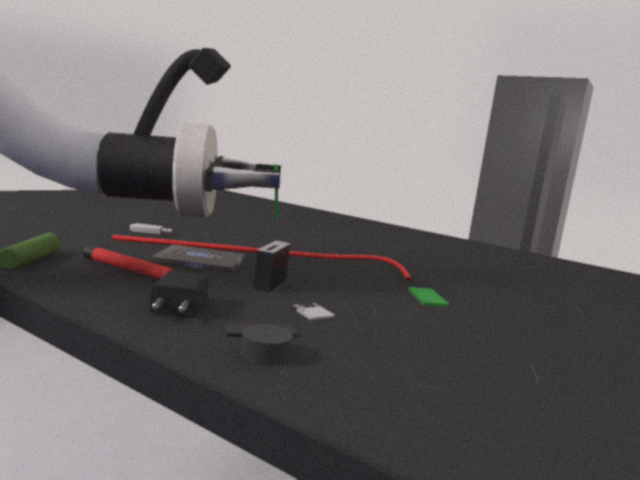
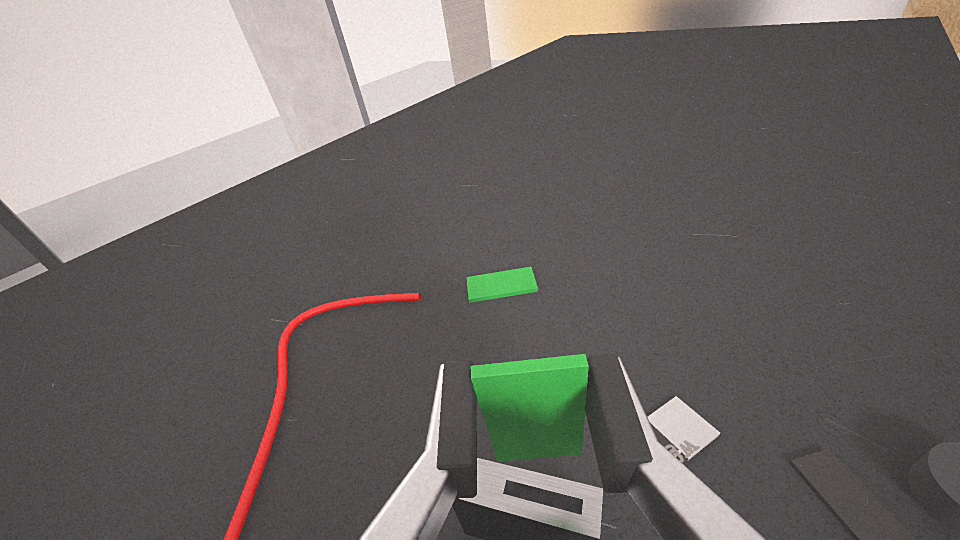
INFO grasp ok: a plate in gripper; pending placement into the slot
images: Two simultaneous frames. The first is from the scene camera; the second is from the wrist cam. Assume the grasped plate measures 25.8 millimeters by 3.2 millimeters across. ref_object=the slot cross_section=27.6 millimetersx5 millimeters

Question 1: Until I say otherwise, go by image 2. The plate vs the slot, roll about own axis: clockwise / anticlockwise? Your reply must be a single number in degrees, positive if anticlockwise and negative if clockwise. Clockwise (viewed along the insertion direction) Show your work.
Across its bottom, its midline runs from (497, 456) to (580, 449)
Matched to the slot, that would run from (498, 443) to (581, 463)
So it's rolled about 18° anticlockwise
=> 18
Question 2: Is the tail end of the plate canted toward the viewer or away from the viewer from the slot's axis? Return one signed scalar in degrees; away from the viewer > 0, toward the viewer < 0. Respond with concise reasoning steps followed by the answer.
Bottom at (538, 453)
50 mm back along its center line: (528, 365)
If it were straight, that would be at (527, 346)
The difference has a component of 18.8 px toward the viewer
At about 3.5 px/mm, that's 18.8 / 3.5 = 5.4 mm
Its tail end leans asin(5.4 / 50) = 6° that way, so its bottom points away from the viewer
=> -6
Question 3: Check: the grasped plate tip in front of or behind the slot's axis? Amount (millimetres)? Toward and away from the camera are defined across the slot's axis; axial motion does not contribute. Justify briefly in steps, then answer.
Image 2: bottom at (538, 453), slot at (542, 496)
Image 1: bottom at (276, 217), slot at (272, 247)
Let g be the gap along the axis, d the offset away from image 2's camera, and s the offset to the right in image 2
s ≈ 0.3 mm
In image 2 it looks 11.6 mm out along the axis: 0.37 g + 0.93 d = 11.6
In image 1 it looks 28.5 mm out along the axis: 0.98 g - 0.21 s = 28.5
Solving: g = 29.1 mm, d = 0.9 mm
=> 0.9 mm behind
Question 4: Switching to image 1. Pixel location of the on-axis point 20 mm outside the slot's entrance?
(274, 227)
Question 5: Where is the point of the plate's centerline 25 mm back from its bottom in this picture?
(276, 191)
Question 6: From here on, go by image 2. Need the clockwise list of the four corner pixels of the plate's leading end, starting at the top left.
(497, 451), (579, 444), (581, 454), (497, 461)
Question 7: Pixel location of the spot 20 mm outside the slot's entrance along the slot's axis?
(539, 469)
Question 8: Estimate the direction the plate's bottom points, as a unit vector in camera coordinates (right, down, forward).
[0.15, 0.71, 0.69]
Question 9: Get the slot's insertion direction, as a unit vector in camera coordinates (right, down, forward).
[0.14, 0.78, 0.61]
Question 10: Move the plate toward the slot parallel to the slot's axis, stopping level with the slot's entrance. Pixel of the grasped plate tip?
(542, 493)
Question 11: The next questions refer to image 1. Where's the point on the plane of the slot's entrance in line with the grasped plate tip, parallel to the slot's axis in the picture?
(273, 247)
